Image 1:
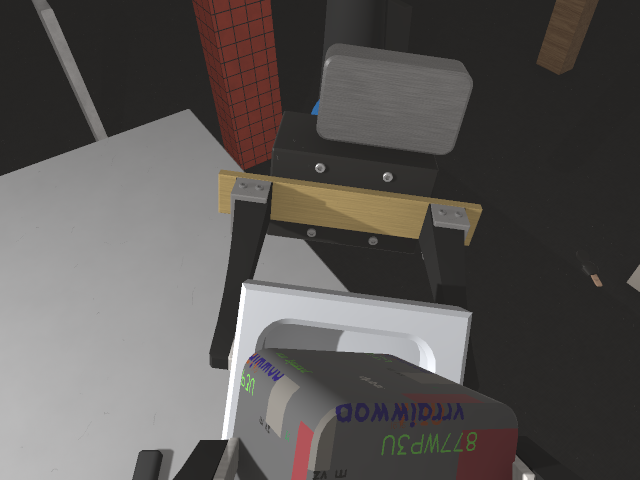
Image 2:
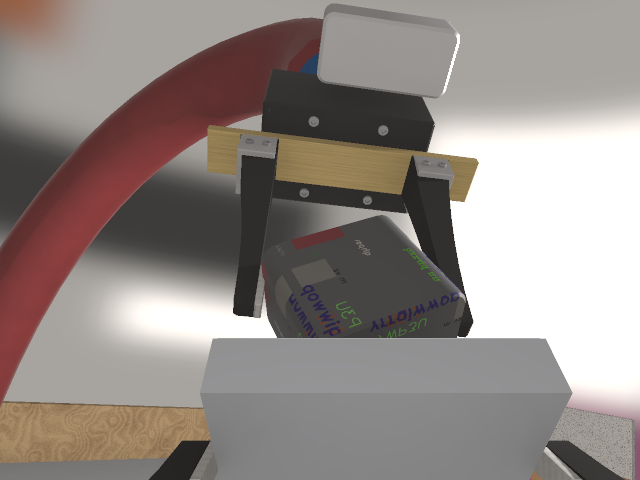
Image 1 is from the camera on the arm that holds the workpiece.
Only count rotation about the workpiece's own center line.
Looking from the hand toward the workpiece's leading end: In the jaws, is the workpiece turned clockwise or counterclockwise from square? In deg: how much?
9 degrees clockwise

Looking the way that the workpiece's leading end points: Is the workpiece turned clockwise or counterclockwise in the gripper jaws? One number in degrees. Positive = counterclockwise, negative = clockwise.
-9

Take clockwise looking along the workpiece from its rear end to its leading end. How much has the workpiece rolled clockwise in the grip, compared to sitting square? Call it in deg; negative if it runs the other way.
9
